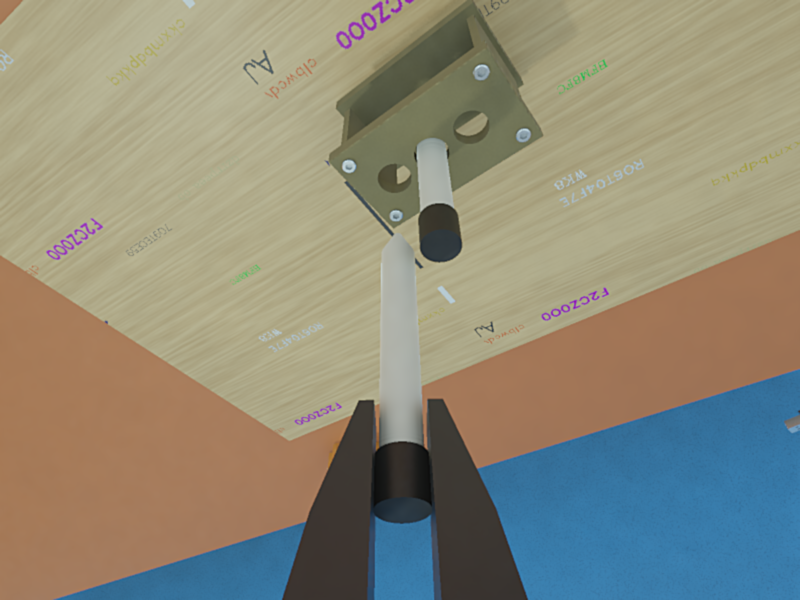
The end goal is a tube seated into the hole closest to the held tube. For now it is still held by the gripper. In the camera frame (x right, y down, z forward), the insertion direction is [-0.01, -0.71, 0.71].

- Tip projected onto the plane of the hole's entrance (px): (396, 178)
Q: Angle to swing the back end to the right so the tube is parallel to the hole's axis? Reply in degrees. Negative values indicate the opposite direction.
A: 0
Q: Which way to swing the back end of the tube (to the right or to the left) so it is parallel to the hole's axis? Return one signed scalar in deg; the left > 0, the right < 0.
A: 0
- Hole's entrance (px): (394, 178)
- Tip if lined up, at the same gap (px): (395, 236)
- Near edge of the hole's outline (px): (394, 163)
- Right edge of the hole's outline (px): (411, 178)
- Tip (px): (397, 236)
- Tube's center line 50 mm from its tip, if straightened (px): (399, 350)
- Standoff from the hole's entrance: 34.8 mm
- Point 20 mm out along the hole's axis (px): (395, 209)
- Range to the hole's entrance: 22.2 cm
